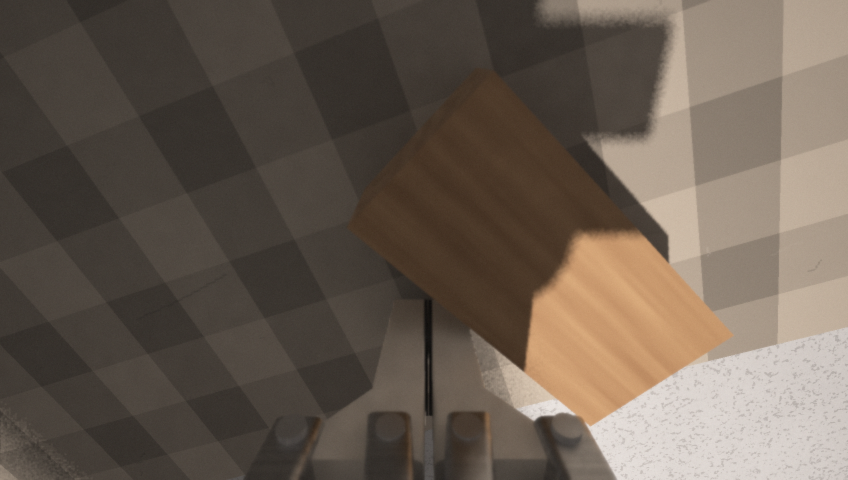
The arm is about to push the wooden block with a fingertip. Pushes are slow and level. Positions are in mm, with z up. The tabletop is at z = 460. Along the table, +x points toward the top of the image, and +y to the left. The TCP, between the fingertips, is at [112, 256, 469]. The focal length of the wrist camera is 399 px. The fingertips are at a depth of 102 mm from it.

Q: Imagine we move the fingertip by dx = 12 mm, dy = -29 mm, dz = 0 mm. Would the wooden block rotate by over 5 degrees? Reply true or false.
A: true
